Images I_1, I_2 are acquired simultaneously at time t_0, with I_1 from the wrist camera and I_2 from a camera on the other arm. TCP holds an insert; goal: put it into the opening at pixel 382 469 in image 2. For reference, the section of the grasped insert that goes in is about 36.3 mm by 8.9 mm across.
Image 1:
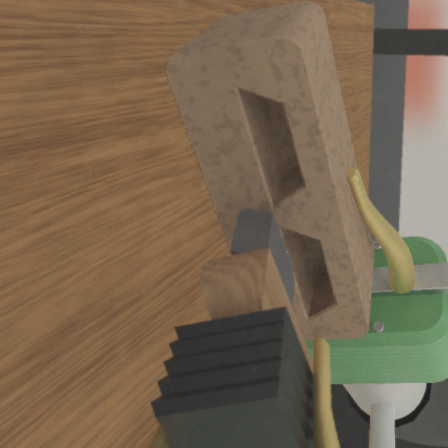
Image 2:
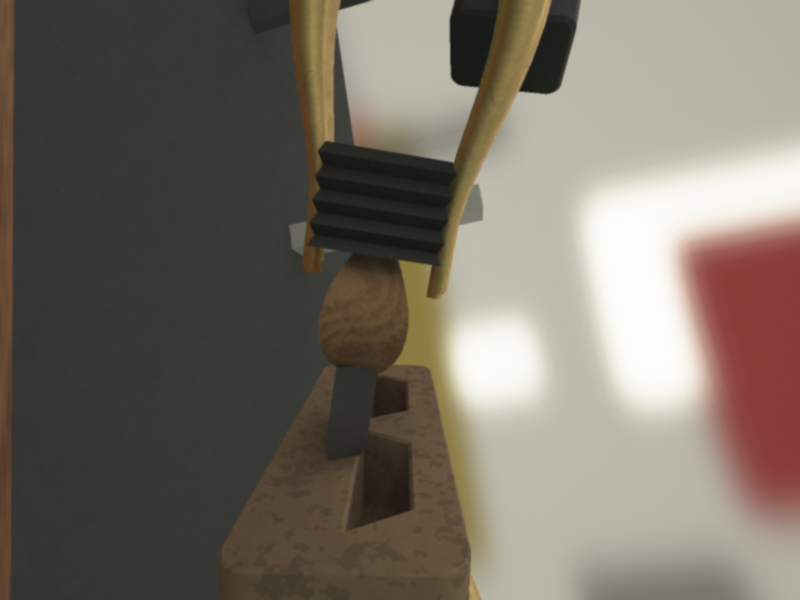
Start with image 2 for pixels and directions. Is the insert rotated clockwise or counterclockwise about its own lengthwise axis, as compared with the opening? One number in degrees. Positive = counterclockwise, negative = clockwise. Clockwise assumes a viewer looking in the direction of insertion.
+2

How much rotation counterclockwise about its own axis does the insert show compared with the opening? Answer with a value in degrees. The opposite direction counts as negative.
+2

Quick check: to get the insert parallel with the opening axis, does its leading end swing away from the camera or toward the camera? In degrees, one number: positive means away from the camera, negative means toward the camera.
-3

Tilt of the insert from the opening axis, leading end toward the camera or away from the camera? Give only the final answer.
away

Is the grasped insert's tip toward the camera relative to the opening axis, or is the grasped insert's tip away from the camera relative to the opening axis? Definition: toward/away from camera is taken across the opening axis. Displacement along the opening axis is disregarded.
away

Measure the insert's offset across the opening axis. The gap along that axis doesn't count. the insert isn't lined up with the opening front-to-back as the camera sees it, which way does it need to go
forward, toward the camera

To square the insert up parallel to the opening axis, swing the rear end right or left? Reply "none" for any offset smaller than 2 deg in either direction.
left

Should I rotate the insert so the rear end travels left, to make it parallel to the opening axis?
yes

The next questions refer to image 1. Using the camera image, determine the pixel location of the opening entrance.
[310, 275]

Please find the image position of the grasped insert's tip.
[271, 240]

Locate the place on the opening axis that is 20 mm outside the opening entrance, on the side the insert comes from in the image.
[299, 322]

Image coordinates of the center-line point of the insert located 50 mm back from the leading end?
[254, 382]

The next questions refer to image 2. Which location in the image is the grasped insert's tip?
[349, 431]

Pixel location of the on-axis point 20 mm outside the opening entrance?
[383, 382]

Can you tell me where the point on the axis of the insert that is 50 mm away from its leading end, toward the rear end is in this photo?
[378, 237]

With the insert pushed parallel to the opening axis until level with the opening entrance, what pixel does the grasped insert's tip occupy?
[349, 436]

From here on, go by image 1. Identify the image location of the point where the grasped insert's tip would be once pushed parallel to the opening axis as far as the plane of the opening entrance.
[272, 238]
